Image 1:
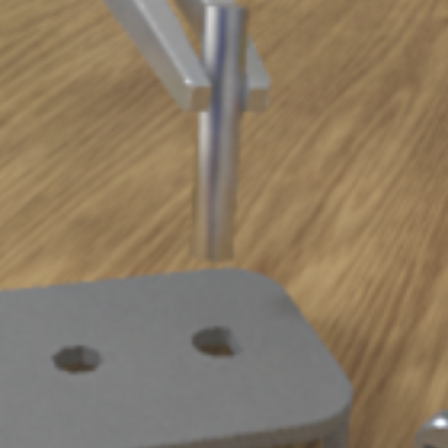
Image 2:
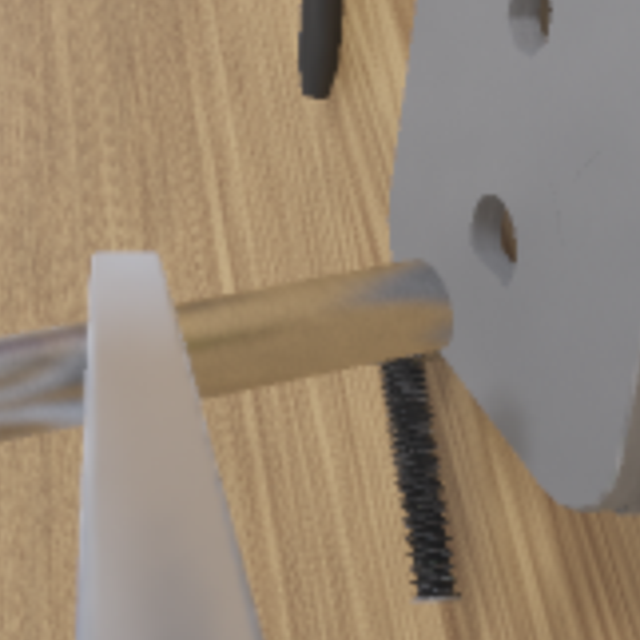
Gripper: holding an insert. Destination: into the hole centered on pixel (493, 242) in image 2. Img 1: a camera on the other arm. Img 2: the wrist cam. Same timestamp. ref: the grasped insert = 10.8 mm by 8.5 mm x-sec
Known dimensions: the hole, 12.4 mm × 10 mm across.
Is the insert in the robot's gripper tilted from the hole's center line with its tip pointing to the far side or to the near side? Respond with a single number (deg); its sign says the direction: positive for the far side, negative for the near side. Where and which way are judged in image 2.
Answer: 8
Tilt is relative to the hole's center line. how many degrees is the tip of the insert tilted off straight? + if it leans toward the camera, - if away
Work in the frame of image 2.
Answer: -8°
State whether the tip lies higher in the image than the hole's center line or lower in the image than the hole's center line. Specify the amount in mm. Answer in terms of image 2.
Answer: lower, 7.5 mm
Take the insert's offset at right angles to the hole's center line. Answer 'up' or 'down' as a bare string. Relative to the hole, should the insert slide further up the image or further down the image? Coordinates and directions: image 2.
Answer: up
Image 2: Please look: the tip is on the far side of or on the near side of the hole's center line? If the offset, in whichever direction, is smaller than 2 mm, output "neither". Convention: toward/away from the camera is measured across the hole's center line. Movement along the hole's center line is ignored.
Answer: near side
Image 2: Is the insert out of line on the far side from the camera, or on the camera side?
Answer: On the camera side, 10.5 mm.
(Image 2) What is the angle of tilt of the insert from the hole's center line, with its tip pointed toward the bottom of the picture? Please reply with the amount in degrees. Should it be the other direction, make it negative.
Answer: -9
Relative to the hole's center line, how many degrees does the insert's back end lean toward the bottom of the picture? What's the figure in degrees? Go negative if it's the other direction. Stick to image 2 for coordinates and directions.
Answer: 9
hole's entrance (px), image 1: x=220, y=341
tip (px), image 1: x=213, y=254
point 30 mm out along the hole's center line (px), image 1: x=227, y=217
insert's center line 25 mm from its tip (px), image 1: x=220, y=143
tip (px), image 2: x=426, y=305
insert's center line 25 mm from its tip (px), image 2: x=236, y=343
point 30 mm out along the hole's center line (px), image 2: x=270, y=242
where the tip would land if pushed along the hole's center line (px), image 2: x=539, y=304
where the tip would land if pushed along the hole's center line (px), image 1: x=209, y=311
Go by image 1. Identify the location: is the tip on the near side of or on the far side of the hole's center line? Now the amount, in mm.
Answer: far side, 12.6 mm
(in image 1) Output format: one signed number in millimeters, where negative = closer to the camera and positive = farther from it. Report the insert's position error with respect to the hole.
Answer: 12.6
